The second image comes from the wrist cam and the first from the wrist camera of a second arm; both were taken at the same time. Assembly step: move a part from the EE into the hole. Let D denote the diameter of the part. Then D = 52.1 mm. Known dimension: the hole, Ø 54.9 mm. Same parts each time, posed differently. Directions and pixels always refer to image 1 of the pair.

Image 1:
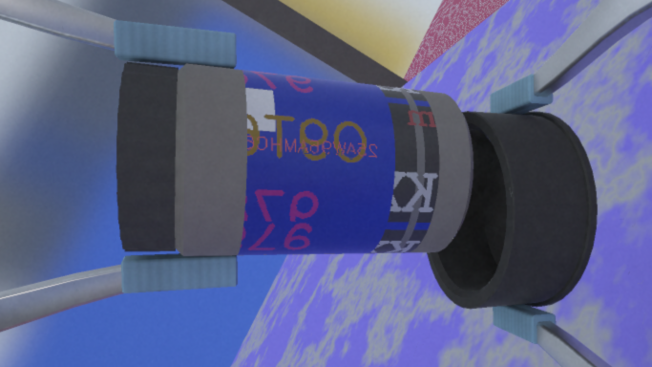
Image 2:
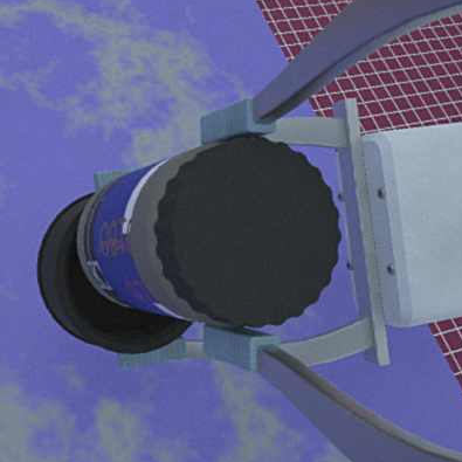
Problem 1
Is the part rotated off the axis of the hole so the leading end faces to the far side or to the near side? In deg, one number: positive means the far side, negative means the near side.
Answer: 0

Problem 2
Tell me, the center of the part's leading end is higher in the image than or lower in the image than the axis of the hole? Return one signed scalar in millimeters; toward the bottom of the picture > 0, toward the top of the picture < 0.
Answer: -12.3
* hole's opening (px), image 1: (459, 210)
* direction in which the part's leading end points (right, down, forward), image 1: [0.92, 0.02, 0.40]

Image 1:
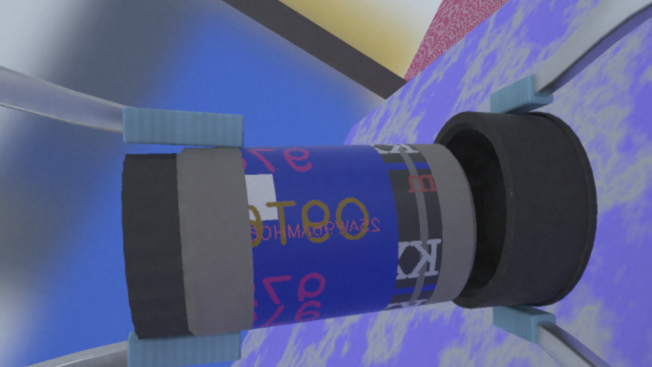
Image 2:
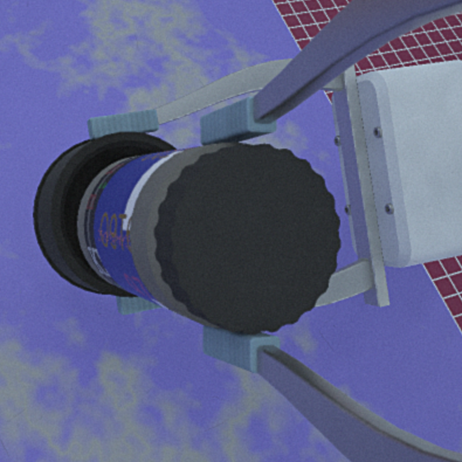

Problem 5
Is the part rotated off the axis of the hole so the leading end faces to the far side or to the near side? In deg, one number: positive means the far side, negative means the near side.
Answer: -1

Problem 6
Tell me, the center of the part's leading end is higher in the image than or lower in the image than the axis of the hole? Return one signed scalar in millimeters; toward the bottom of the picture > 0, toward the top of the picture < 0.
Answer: +3.9
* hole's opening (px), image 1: (459, 210)
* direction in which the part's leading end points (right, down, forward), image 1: [0.92, -0.06, 0.38]

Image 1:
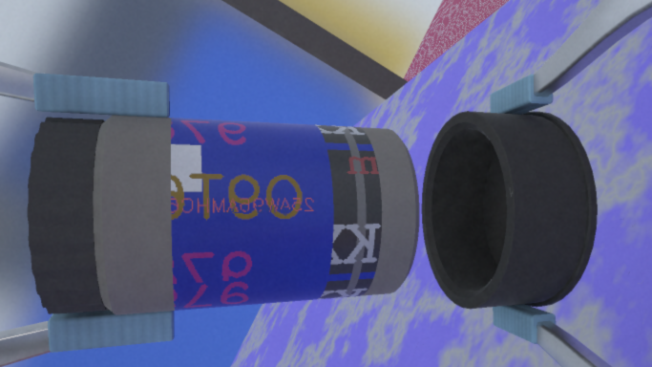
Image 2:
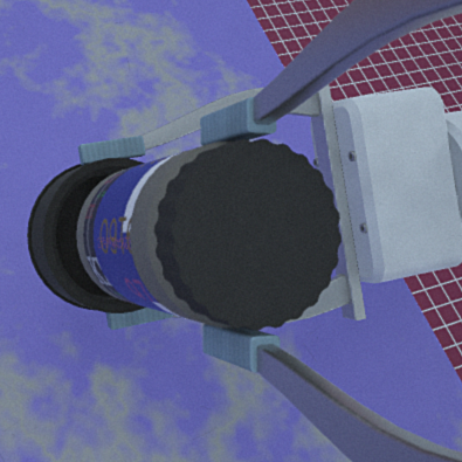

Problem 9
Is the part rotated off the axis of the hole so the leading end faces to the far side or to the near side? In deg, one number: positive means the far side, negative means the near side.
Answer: 0

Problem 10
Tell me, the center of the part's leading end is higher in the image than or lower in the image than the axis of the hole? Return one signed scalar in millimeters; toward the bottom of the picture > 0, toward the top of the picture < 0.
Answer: 0.0
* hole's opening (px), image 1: (459, 210)
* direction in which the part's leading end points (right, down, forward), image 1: [0.92, -0.01, 0.40]
